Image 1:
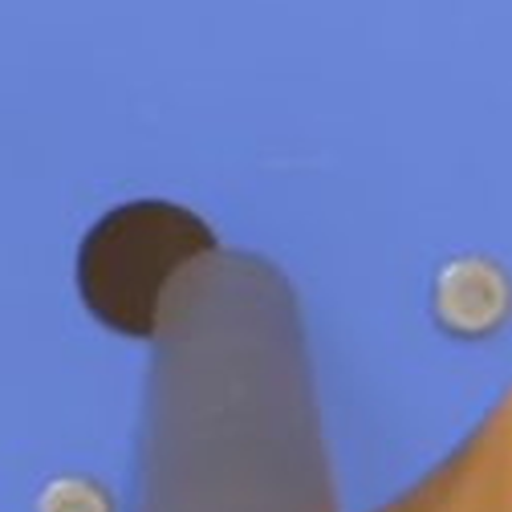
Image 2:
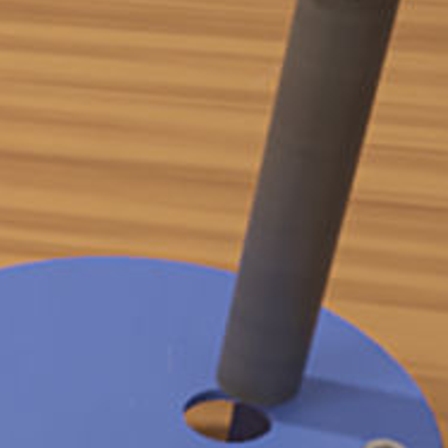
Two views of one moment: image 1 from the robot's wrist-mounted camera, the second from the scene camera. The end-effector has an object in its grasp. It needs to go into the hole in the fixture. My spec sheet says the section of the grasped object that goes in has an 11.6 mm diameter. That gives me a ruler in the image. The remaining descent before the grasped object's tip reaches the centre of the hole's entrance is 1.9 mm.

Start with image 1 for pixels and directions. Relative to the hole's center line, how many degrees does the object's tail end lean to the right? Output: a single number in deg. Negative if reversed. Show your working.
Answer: Tip at [227, 317]
30 mm back along its center line: [233, 459]
If it were straight, that would be at [241, 440]
The difference has a component of 7.0 px to the left
At about 16.05 px/mm, that's 7.0 / 16.05 = 0.4 mm
Its tail end leans asin(0.4 / 30) = 1° that way, so its tip points to the right
=> -1
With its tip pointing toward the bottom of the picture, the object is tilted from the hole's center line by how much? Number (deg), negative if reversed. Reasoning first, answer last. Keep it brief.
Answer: Tip at [227, 317]
30 mm back along its center line: [233, 459]
If it were straight, that would be at [241, 440]
The difference has a component of 19.3 px toward the bottom of the picture
At about 15.07 px/mm, that's 19.3 / 15.07 = 1.3 mm
Its tail end leans asin(1.3 / 30) = 2° that way, so its tip points toward the top of the picture
=> -2
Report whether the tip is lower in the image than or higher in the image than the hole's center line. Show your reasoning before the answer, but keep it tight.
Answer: Tip at [227, 317], hole at [149, 272]
Gap along the axis ≈ 1.9 mm
Pushed straight in, it lands at [226, 311]
Its miss has a component of 39.2 px toward the bottom of the picture
Scale that way ≈ 12.04 px/mm
Offset = 39.2 / 12.04 = 3.3 mm
=> Lower
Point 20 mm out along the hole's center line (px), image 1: [144, 339]
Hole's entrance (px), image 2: [228, 415]
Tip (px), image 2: [257, 380]
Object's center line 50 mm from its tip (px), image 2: [338, 39]
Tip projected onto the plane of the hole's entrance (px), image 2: [255, 391]
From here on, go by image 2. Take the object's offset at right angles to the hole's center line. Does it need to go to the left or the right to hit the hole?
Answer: left
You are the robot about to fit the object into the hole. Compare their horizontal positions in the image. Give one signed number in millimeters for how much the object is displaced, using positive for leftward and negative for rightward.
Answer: -3.0 mm
